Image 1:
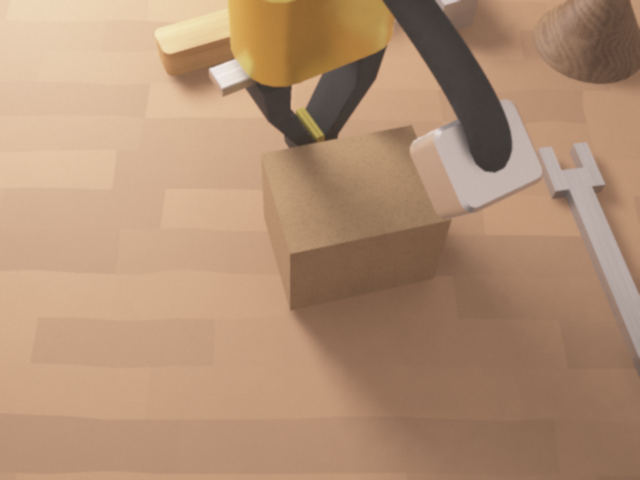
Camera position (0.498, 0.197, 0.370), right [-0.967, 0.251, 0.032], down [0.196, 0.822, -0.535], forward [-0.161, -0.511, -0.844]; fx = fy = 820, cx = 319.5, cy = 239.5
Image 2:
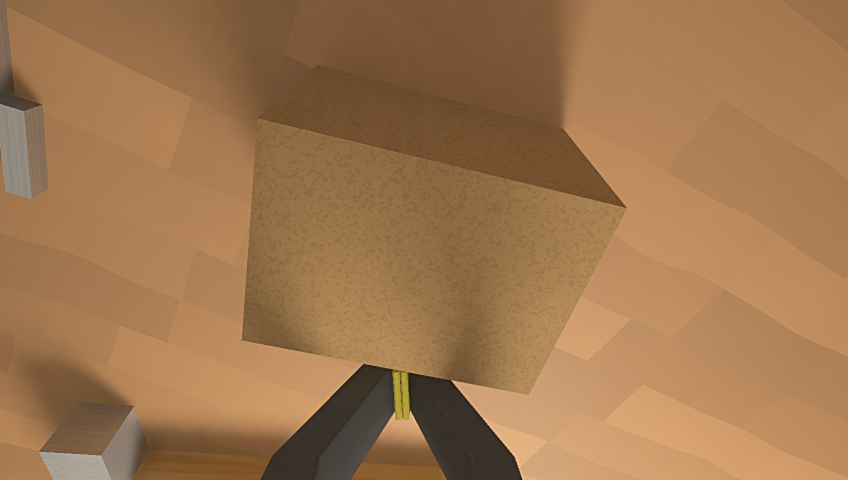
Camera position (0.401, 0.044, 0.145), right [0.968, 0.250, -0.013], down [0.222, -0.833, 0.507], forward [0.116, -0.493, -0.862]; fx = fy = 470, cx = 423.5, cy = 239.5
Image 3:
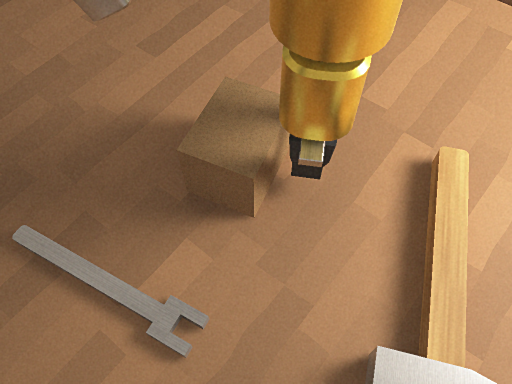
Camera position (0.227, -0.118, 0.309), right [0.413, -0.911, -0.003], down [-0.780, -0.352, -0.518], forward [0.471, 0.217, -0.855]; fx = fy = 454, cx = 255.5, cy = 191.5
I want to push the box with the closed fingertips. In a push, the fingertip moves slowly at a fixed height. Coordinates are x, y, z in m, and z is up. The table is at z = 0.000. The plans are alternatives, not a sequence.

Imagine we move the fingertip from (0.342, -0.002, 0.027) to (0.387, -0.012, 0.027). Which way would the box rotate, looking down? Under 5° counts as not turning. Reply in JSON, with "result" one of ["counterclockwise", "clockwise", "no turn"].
{"result": "no turn"}

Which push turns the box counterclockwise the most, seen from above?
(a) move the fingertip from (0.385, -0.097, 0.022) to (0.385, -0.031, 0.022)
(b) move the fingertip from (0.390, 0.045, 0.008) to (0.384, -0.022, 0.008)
(b)
